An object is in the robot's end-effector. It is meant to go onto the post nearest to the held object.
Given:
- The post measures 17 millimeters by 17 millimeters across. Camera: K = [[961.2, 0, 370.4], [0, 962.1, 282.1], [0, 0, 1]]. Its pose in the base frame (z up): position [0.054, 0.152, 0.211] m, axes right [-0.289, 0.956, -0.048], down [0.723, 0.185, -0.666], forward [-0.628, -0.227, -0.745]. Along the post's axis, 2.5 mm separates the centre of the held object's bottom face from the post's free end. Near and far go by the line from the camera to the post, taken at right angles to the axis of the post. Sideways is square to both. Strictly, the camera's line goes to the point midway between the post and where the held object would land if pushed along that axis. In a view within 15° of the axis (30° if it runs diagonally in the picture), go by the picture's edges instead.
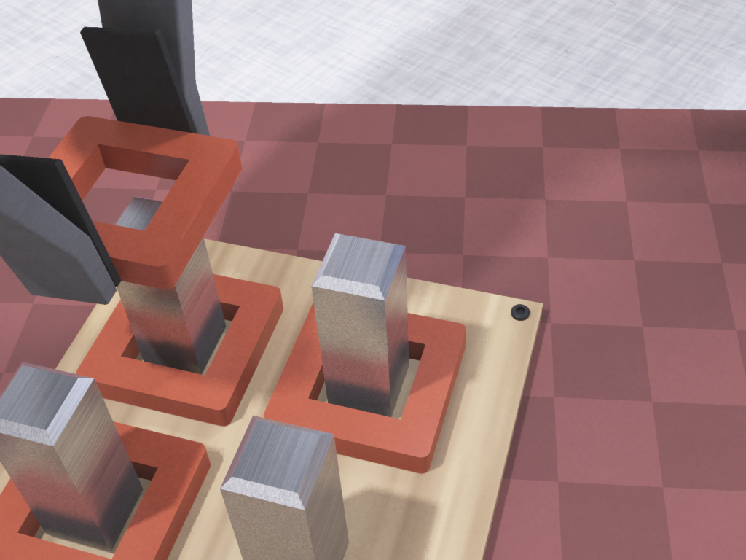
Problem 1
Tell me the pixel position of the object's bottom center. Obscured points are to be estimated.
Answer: [127, 209]
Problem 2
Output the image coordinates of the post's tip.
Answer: [147, 219]
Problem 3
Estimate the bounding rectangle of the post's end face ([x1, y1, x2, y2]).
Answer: [109, 196, 183, 243]
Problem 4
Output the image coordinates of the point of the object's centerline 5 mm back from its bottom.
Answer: [122, 193]
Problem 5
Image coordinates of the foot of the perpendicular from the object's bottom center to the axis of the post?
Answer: [144, 211]
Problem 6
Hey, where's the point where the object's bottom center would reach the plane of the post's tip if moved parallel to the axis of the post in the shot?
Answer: [130, 217]
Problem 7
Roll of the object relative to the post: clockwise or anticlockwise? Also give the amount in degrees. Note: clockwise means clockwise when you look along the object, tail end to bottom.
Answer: 0°
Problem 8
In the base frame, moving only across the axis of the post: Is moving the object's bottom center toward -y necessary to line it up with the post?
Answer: no
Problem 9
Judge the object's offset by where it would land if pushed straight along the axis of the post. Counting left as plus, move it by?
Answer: -3.5 mm
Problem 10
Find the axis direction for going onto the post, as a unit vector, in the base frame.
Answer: [0.00, 0.00, -1.00]
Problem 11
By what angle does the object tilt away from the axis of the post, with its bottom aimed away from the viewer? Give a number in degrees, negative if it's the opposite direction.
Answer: 0
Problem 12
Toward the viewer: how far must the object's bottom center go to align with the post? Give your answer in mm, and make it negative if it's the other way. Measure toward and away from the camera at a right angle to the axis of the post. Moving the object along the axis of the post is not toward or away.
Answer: 2.5
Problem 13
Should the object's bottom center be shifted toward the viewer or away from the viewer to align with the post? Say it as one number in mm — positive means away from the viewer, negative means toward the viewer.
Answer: -2.5
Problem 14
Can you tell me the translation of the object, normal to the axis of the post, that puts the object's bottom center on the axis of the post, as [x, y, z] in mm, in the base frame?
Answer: [-0.2, 4.3, 0.0]
